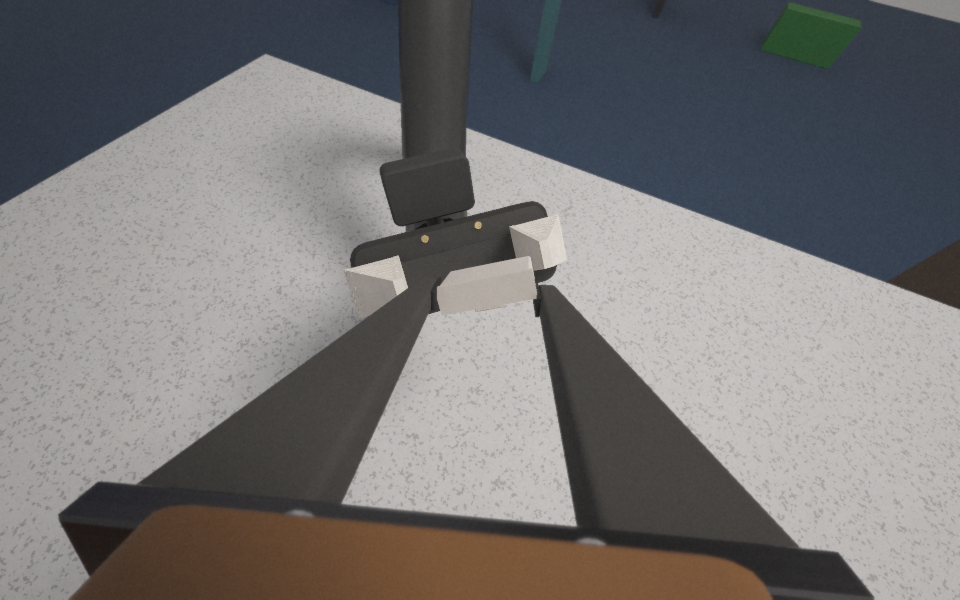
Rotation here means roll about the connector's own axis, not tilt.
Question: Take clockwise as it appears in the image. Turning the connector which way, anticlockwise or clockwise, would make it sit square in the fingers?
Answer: Clockwise
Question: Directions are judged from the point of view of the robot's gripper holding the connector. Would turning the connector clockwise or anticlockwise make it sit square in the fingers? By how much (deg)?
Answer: 16 degrees clockwise
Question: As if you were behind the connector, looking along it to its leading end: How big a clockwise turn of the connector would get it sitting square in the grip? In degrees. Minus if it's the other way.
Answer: 16
